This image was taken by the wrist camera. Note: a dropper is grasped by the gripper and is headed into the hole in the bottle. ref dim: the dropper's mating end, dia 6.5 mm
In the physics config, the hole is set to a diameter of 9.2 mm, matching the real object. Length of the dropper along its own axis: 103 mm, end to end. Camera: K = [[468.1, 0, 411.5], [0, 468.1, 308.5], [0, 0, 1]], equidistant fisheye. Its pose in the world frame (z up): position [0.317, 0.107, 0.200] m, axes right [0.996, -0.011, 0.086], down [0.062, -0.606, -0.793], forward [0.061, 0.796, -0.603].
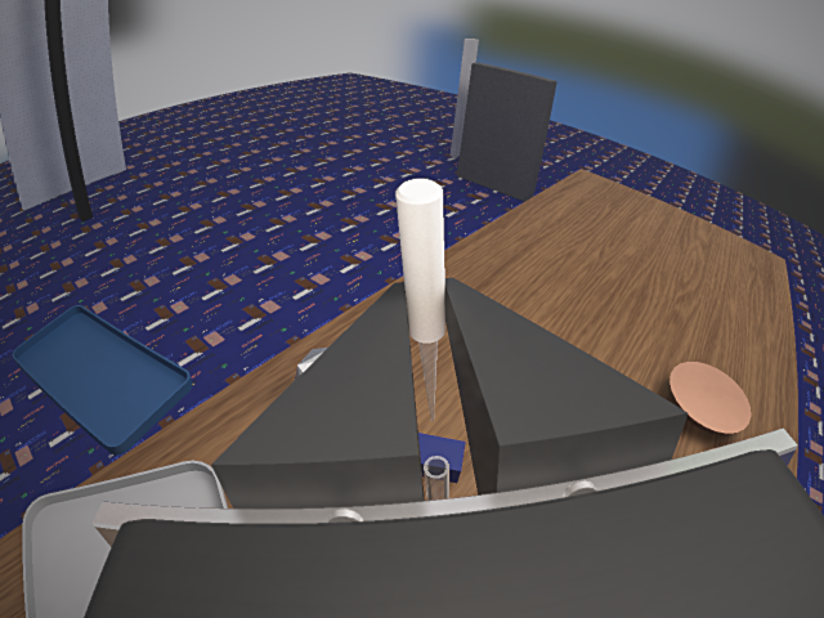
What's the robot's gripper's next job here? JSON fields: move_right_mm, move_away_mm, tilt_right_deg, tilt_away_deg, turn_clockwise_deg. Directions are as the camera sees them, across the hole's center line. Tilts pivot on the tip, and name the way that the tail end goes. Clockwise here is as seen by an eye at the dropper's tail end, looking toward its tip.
{"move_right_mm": 0.6, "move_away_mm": 0.9, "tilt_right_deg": 0, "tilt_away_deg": 0, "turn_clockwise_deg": 0}
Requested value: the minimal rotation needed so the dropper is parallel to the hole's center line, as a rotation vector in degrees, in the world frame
[0, 0, 0]
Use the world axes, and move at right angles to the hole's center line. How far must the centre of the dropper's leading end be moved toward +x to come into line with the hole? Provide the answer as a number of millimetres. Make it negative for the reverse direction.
0.6
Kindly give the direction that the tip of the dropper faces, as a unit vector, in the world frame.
[0.15, 0.13, -0.98]
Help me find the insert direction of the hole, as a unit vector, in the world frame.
[0.15, 0.13, -0.98]
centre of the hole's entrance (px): [436, 467]
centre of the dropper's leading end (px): [432, 420]
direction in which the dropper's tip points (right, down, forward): [0.06, 0.71, 0.70]
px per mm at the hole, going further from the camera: 1.9
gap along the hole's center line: 44.5 mm
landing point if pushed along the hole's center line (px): [435, 468]
